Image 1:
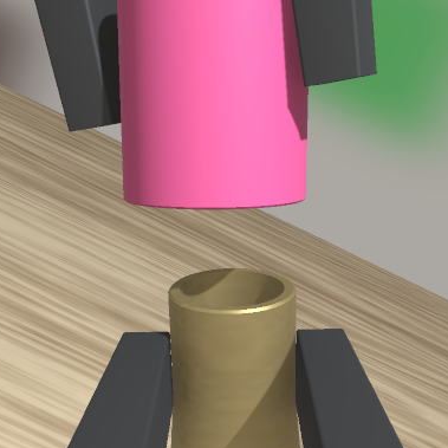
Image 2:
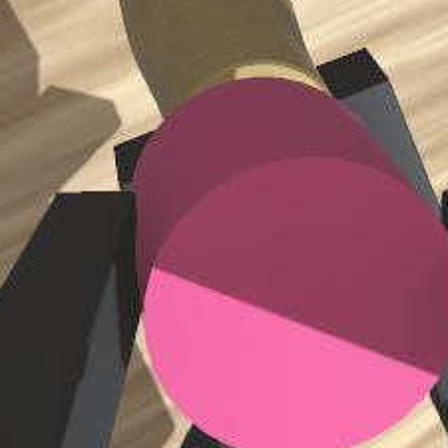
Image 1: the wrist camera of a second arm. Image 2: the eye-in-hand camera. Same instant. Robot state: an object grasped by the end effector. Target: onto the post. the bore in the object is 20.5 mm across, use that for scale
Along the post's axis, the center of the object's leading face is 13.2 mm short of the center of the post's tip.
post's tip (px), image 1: [231, 287]
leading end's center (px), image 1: [214, 198]
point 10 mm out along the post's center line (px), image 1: [230, 221]
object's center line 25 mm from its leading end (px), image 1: [213, 9]
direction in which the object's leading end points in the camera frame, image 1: [0.01, 0.97, 0.24]
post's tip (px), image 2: [258, 143]
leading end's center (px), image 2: [259, 202]
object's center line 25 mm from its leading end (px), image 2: [302, 303]
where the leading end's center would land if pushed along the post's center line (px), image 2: [239, 148]
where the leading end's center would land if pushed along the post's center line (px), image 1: [217, 287]

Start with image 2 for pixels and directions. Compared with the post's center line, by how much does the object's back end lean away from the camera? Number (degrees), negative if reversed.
-7

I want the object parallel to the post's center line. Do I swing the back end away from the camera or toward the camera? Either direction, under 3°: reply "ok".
away
